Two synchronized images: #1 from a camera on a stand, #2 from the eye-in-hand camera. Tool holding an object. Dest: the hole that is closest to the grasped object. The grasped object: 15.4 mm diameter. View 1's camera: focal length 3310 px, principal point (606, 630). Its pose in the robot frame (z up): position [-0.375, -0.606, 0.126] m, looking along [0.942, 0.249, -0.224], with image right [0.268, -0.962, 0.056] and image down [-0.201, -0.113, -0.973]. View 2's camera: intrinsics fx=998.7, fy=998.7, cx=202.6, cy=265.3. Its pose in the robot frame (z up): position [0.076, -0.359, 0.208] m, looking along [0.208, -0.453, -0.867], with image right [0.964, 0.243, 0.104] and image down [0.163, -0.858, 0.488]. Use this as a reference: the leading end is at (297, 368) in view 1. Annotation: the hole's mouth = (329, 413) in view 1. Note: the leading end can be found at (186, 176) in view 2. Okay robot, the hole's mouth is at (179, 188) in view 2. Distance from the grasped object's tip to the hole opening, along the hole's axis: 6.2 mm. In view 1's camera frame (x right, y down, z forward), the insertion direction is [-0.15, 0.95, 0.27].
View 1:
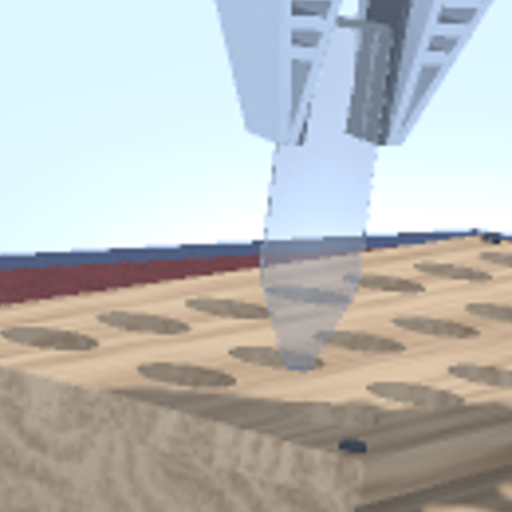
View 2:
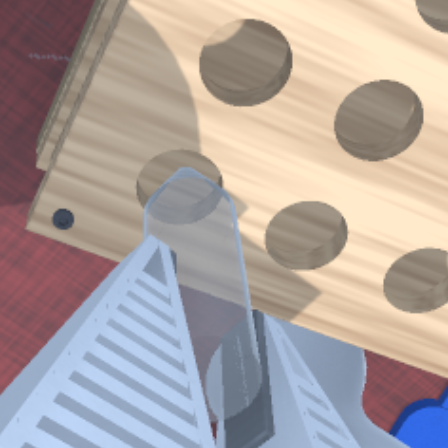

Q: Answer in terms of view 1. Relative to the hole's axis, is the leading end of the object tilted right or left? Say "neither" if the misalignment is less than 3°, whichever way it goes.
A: neither
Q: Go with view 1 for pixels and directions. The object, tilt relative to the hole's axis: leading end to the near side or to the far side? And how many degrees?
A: 0°
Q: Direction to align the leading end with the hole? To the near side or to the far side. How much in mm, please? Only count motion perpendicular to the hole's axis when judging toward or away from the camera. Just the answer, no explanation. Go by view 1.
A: 1 mm to the near side
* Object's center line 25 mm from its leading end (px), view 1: (317, 210)
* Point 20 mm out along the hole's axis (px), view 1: (346, 288)
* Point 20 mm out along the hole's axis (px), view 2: (184, 248)
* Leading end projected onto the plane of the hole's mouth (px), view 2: (184, 159)
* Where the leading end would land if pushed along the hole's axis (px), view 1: (292, 406)
